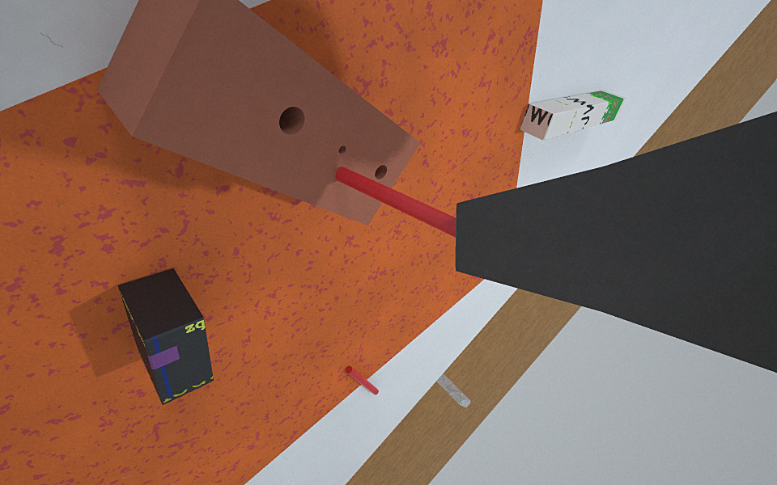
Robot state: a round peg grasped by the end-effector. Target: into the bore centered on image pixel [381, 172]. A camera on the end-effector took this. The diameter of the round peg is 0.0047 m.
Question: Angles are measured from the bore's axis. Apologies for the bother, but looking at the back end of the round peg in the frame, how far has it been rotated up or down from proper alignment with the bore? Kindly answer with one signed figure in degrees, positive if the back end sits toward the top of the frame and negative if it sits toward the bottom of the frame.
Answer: +9°
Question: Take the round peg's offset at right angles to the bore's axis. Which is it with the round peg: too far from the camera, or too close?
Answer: Too close to the camera, 15.6 mm.
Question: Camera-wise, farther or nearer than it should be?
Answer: Nearer
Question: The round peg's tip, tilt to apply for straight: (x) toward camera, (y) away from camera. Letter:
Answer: y
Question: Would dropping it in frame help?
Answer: No
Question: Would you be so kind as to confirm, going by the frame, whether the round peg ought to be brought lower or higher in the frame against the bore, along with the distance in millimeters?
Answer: Higher, 8.0 mm
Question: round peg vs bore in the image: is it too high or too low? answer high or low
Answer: low
